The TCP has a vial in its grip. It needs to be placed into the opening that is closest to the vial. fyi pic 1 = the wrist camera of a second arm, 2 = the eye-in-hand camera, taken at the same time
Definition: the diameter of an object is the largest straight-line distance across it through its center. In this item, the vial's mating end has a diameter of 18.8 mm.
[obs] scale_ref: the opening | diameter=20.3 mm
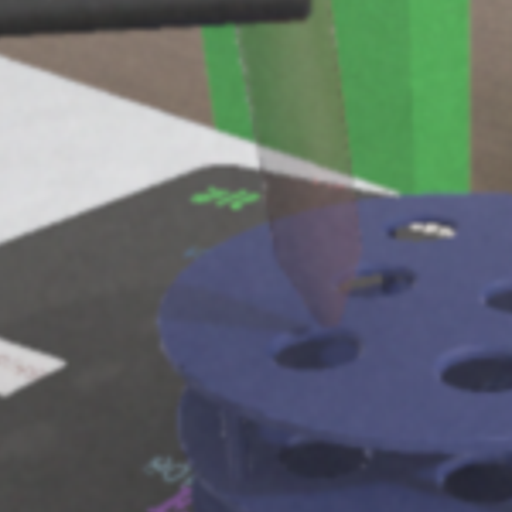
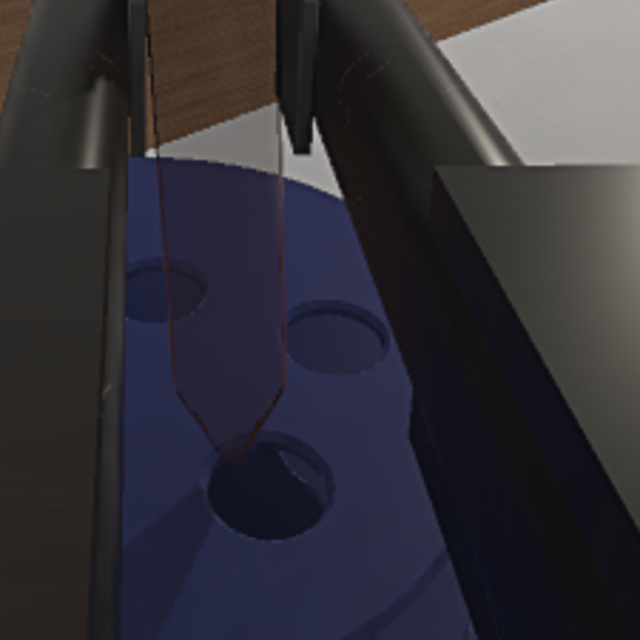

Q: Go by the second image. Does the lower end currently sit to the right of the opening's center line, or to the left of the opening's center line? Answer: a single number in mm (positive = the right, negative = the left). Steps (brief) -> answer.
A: Lower end at (232, 451), opening at (266, 482)
Gap along the axis ≈ 3.1 mm
Pushed straight in, it lands at (233, 465)
Its miss has a component of 32.8 px to the left
Scale that way ≈ 5.91 px/mm
Offset = 32.8 / 5.91 = 5.5 mm
=> -5.5

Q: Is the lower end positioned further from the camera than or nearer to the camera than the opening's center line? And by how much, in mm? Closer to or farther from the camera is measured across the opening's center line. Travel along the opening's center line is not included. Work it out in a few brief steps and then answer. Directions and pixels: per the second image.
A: The second image: lower end at (232, 451), opening at (266, 482)
The first image: lower end at (329, 323), opening at (315, 347)
Let g be the gap along the axis, d the offset away from the second image's camera, and s the offset to the right in the second image
s ≈ -5.6 mm
In the second image it looks 4.5 mm out along the axis: 0.69 g + 0.72 d + 0.02 s = 4.5
In the first image it looks 3.6 mm across the axis (right is positive): 1.0 d - 0.05 s = 3.6
Solving: g = 3.2 mm, d = 3.3 mm
=> 3.3 mm further

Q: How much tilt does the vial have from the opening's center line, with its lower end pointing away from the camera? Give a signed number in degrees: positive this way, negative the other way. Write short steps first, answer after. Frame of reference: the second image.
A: If it were straight, the vial would be seen about 45° from end-on
It's seen about 42° from end-on
Its top leans 45 - 42 = 3° nearer to the camera, so its lower end points further from the camera
=> 3

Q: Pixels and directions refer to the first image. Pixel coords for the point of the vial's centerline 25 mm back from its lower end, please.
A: (313, 216)

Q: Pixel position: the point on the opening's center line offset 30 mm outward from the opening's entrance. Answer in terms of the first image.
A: (303, 217)

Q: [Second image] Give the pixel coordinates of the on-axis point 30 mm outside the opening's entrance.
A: (262, 334)

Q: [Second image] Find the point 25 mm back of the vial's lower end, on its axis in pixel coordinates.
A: (227, 335)

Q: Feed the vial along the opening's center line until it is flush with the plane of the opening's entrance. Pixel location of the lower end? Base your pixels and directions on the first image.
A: (330, 335)
